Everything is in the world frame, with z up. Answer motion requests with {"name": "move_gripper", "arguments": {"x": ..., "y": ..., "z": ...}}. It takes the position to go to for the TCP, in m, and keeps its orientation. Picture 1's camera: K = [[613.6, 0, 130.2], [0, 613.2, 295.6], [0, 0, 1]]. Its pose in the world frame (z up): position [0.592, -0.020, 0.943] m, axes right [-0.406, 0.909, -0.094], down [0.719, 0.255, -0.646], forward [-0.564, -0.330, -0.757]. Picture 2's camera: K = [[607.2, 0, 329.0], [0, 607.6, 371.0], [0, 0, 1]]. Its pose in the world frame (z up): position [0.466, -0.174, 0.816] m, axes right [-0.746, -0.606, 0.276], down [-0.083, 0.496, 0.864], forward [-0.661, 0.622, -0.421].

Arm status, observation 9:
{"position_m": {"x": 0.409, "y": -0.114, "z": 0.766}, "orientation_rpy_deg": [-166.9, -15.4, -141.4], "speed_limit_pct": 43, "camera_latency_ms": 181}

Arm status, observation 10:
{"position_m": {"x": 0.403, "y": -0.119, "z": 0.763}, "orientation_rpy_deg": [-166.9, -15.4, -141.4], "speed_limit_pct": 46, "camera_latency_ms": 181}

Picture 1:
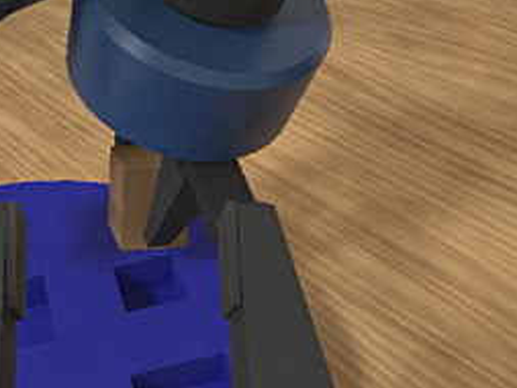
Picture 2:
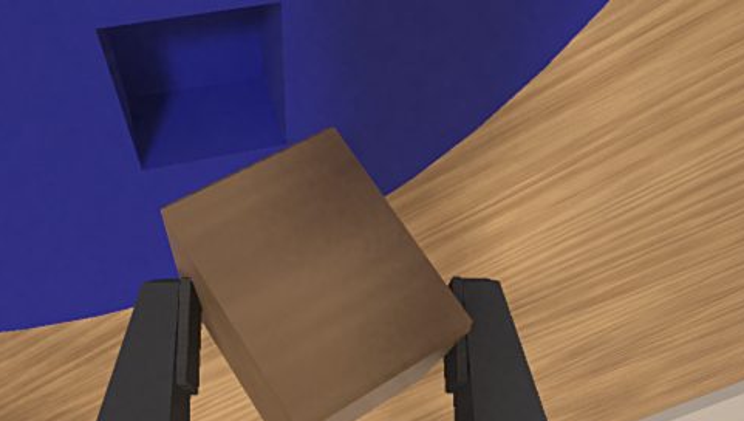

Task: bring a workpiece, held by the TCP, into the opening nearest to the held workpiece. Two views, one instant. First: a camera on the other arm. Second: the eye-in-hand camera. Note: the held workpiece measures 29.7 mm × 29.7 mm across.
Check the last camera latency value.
181 ms

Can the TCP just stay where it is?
{"name": "move_gripper", "arguments": {"x": 0.403, "y": -0.119, "z": 0.763}}

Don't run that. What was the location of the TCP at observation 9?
{"x": 0.409, "y": -0.114, "z": 0.766}
